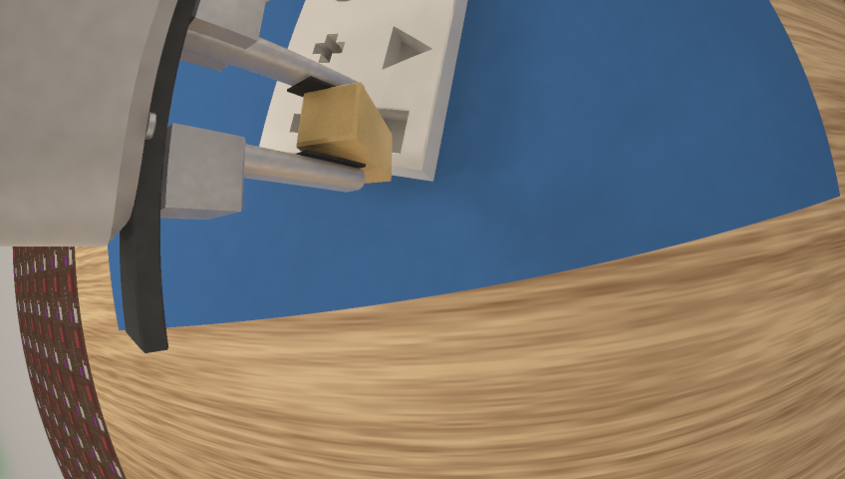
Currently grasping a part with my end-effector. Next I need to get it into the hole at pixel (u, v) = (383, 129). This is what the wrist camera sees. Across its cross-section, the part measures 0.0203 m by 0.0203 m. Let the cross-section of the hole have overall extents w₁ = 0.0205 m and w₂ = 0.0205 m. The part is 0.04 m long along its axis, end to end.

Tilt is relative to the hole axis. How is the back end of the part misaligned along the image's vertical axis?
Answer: Tilted up

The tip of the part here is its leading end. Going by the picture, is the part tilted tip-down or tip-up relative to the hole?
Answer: tip-down

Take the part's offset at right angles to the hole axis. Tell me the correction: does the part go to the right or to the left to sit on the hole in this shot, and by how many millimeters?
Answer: To the right, 1.1 millimeters

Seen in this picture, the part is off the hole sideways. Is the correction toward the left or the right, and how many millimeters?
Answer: Toward the right, 1.1 mm

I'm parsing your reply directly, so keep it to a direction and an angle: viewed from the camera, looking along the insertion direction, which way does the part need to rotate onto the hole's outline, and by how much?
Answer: clockwise 13°

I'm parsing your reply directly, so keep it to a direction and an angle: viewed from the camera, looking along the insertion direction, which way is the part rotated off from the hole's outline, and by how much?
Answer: counterclockwise 13°

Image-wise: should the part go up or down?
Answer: Up

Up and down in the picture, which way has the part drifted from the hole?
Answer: Down

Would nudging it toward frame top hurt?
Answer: No

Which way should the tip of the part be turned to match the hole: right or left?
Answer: Right

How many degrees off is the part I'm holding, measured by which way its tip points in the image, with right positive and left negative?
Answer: -2°
